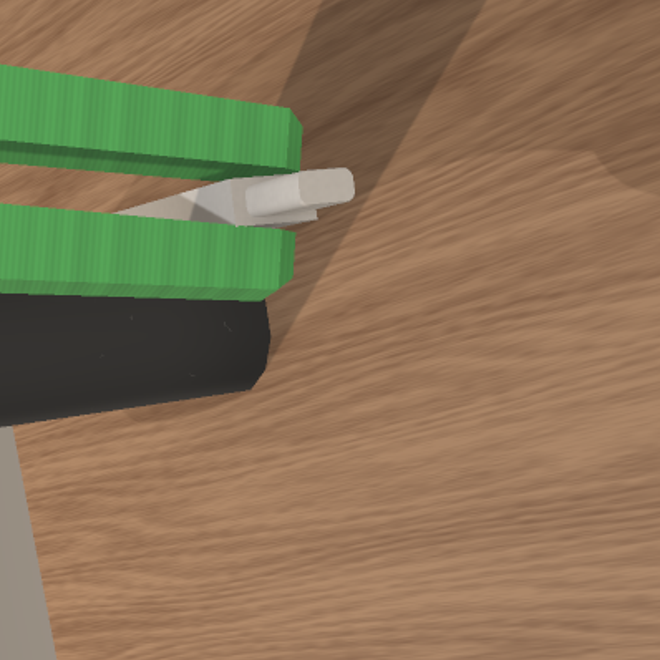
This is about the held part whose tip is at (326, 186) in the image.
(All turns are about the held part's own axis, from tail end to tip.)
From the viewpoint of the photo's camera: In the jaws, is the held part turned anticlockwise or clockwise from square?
anticlockwise
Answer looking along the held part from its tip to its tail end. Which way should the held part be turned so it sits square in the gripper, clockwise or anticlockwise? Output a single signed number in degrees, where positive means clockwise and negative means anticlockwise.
12
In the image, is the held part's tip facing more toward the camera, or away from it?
toward
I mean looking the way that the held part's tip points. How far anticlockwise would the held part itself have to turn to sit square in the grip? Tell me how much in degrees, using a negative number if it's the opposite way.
12
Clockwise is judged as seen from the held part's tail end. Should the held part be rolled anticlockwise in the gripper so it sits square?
yes
